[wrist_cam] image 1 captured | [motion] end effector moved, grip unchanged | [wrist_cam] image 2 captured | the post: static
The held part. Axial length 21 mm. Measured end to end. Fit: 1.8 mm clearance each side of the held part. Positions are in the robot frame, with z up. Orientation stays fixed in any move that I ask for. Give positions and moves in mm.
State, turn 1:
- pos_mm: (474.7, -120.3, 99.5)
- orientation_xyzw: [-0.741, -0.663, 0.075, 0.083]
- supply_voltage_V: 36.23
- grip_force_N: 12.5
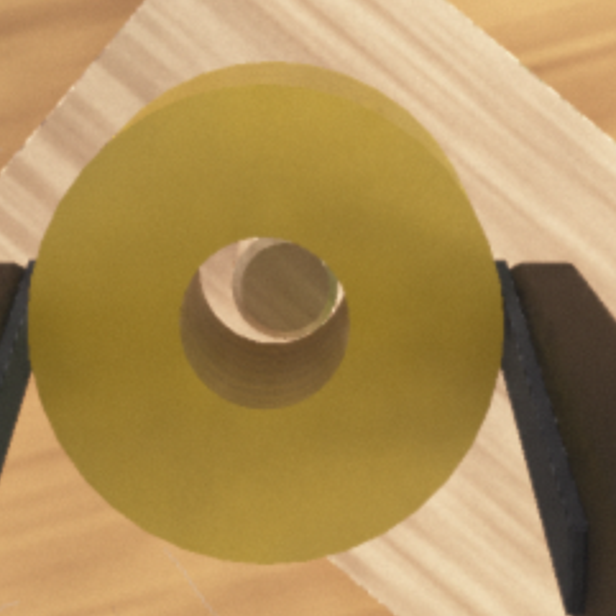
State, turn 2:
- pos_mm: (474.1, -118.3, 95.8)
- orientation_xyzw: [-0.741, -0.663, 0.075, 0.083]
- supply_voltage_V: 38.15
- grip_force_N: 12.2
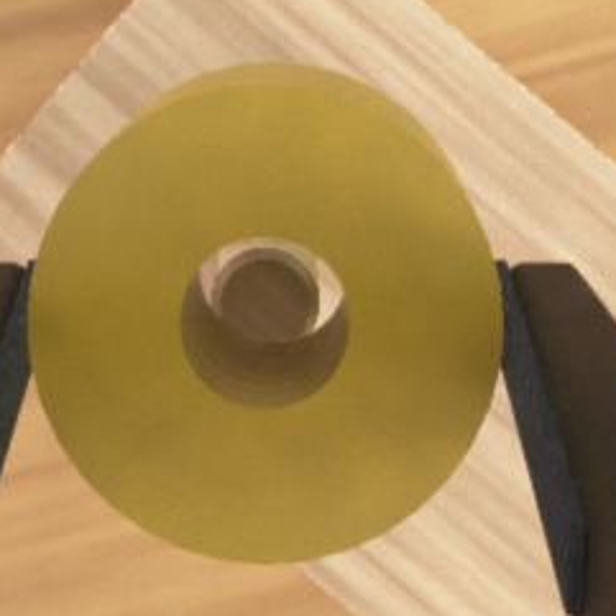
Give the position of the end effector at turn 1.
(474.7, -120.3, 99.5)
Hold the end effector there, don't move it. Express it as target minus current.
(0.0, 0.0, 0.0)
